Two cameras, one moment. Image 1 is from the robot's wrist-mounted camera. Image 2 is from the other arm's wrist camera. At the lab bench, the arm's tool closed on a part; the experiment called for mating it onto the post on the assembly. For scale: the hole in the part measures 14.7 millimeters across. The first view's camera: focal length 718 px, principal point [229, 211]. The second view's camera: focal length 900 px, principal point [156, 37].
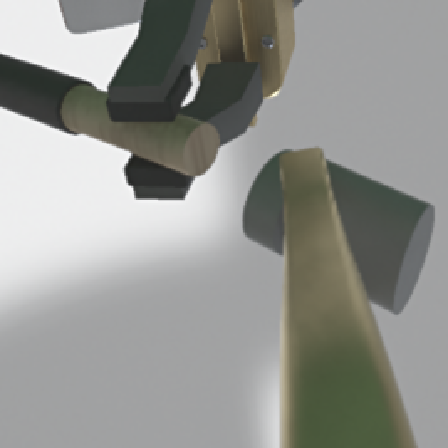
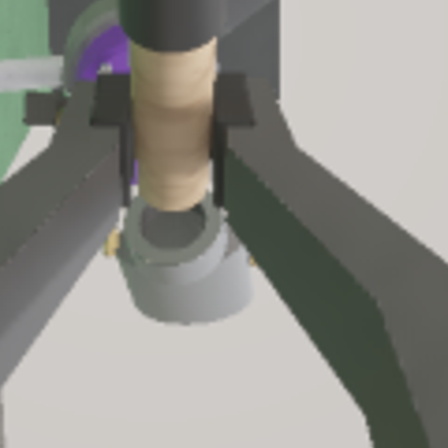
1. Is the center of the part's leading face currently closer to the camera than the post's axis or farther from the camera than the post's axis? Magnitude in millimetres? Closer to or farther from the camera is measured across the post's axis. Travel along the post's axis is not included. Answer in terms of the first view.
Closer, 5 mm
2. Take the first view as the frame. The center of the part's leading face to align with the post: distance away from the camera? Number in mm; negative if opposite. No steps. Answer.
+5
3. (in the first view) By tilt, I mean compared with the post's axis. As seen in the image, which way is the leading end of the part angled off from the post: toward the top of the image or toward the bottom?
top
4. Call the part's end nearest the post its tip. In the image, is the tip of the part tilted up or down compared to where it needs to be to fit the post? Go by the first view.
up
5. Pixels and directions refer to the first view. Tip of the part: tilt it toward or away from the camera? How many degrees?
Away, 7°
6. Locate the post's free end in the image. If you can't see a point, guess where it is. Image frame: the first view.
[201, 150]
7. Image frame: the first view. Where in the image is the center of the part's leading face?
[270, 194]
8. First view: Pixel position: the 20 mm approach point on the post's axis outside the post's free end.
[266, 173]
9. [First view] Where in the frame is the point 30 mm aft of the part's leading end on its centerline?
[391, 252]
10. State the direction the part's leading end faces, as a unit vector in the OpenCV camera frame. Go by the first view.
[-0.80, -0.40, 0.45]
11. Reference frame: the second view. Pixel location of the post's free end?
[172, 179]
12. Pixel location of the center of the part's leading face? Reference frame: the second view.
[172, 220]
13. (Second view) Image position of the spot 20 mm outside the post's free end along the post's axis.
[172, 232]
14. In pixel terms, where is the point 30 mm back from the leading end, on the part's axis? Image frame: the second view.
[190, 286]
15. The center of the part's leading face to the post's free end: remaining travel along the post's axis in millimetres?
26 mm
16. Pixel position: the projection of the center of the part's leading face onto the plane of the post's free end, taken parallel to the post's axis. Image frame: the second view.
[172, 152]
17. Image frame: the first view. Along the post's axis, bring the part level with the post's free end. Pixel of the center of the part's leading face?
[184, 163]
